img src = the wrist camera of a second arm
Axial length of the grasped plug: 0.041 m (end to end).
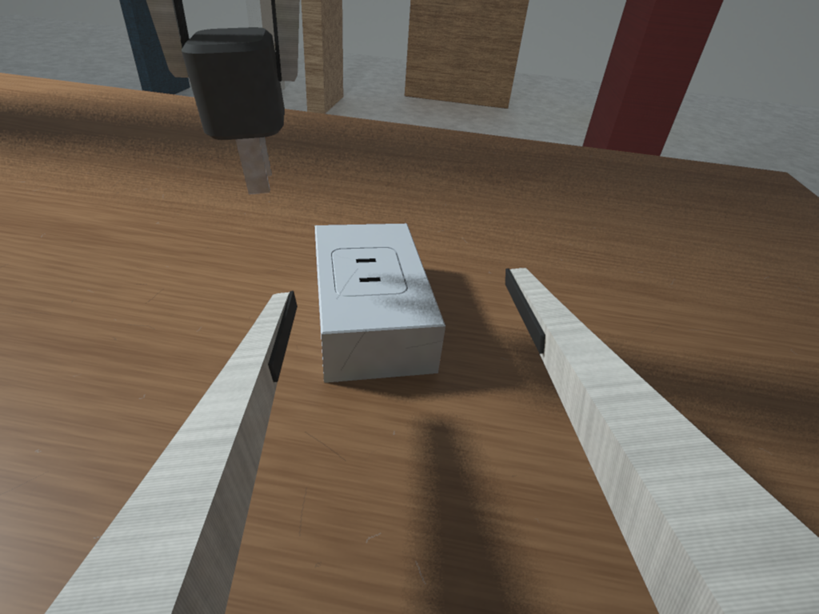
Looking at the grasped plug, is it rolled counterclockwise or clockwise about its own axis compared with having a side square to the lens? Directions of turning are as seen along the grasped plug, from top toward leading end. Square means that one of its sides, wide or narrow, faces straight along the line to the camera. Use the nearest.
Clockwise
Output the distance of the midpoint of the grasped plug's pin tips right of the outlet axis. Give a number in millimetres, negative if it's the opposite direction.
-34
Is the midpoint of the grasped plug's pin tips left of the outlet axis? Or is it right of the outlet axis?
Left
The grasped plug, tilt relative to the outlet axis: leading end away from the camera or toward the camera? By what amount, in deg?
0°
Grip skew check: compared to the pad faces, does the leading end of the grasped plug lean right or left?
Right
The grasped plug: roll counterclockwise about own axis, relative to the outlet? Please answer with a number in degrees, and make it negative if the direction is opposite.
0
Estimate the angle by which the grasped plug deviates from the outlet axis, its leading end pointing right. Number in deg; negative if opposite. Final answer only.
+5
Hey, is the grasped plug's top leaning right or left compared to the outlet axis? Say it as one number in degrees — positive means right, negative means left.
-5
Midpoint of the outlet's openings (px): (367, 269)
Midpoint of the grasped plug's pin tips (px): (260, 184)
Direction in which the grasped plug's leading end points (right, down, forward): [0.01, 0.78, 0.63]
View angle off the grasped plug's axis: 67°
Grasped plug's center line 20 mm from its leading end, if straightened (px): (252, 118)
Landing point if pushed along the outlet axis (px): (271, 270)
